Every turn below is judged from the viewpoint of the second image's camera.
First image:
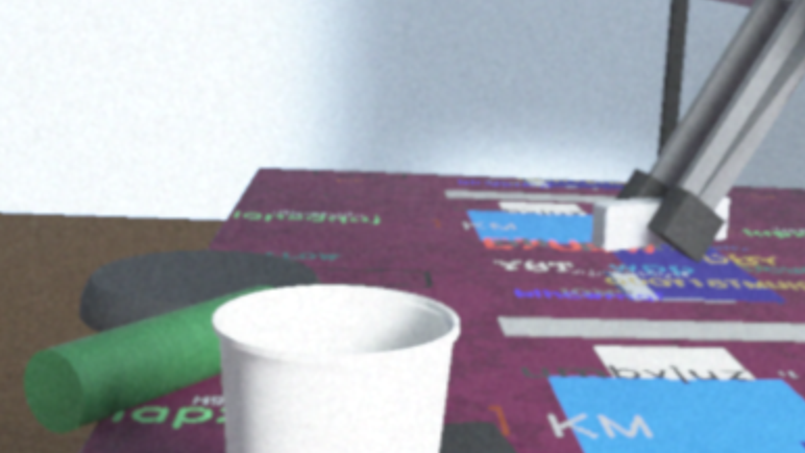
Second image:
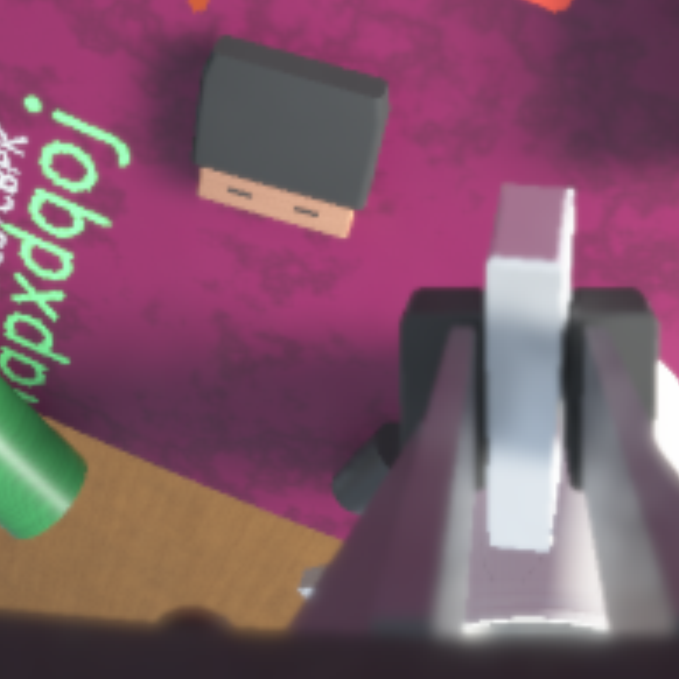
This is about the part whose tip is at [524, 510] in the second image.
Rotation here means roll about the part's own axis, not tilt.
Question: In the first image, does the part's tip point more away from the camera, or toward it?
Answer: toward
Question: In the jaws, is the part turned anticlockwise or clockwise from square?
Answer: clockwise
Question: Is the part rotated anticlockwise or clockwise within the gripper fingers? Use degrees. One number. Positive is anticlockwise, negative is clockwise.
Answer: -7
